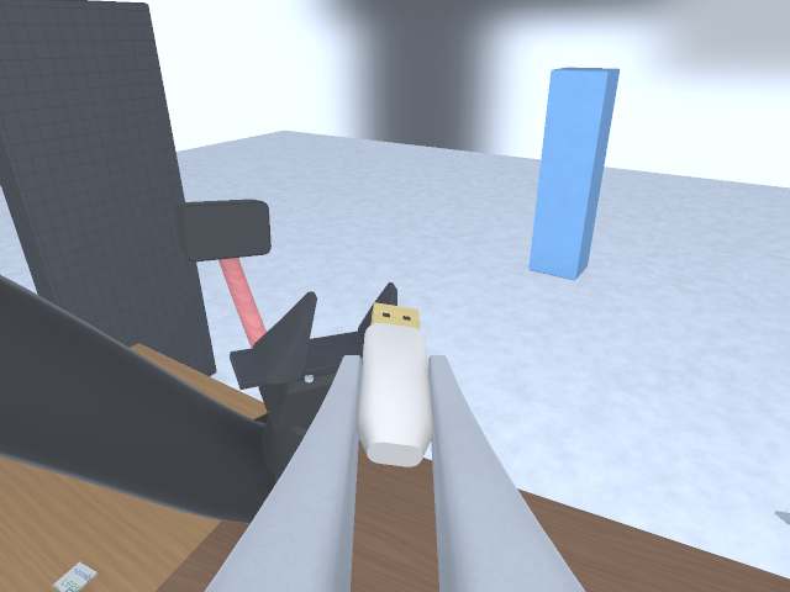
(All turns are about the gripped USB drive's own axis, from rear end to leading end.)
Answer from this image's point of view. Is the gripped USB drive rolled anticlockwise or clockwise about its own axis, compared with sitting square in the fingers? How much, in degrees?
Clockwise, 10.2°
